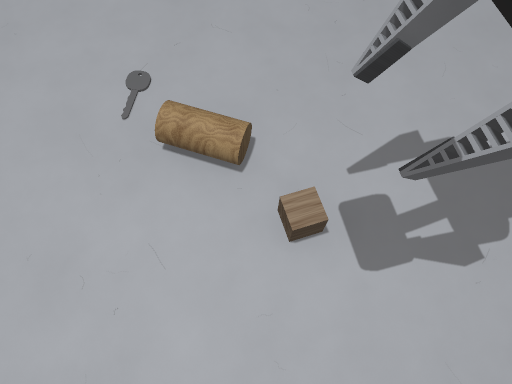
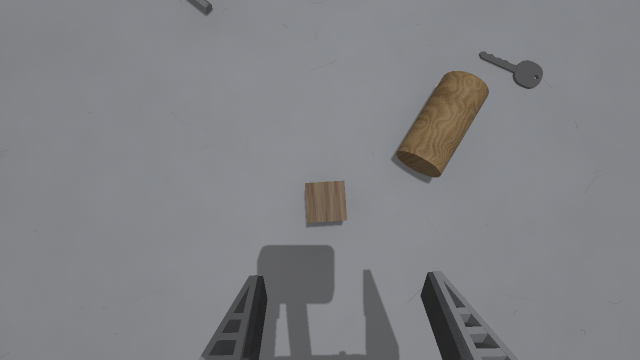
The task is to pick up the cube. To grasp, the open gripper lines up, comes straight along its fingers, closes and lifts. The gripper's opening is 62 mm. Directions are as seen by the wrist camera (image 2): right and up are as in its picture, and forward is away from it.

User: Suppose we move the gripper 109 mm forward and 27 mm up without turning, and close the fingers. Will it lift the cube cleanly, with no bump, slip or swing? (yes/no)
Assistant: yes
